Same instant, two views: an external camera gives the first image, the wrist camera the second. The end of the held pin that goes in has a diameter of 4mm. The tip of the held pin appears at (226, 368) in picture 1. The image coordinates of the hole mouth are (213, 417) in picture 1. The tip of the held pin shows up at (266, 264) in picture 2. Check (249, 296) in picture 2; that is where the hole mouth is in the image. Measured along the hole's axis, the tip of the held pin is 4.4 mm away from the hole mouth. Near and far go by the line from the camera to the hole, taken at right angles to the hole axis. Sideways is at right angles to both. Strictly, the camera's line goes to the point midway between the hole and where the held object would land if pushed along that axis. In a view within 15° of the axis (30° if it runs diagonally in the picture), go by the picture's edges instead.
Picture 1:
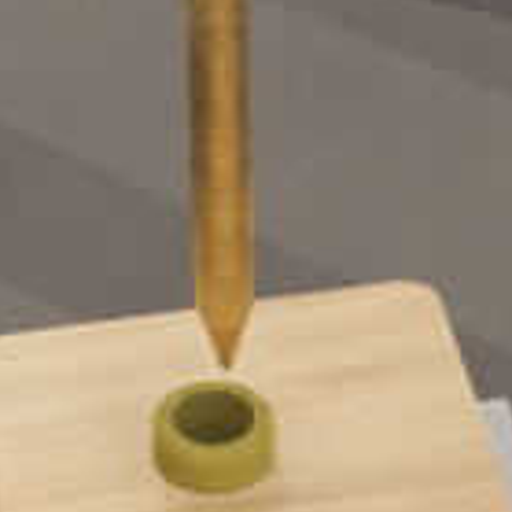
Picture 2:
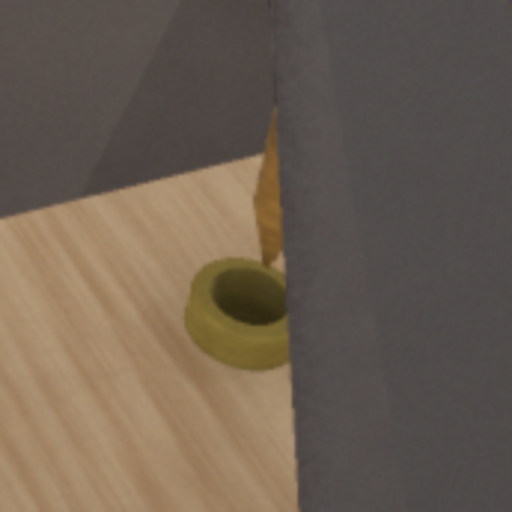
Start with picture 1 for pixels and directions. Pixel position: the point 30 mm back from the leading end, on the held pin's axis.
(216, 14)

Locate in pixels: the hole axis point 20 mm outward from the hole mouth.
(206, 192)

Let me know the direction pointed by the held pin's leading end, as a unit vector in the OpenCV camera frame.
[0.06, 0.75, 0.66]

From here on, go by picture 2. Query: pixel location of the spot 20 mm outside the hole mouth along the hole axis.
(297, 99)

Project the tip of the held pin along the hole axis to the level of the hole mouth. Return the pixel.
(256, 306)

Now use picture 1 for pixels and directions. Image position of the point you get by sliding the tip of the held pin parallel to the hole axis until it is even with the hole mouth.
(227, 415)

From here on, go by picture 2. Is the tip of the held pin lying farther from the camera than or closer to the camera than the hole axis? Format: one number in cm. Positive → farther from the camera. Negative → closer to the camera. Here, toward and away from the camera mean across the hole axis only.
-0.08

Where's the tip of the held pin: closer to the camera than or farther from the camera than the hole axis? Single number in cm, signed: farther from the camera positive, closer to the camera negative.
-0.08

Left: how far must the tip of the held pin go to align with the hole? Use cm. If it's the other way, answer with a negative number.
0.06

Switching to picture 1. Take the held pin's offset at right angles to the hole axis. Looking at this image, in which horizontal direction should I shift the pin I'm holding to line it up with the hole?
To the left.
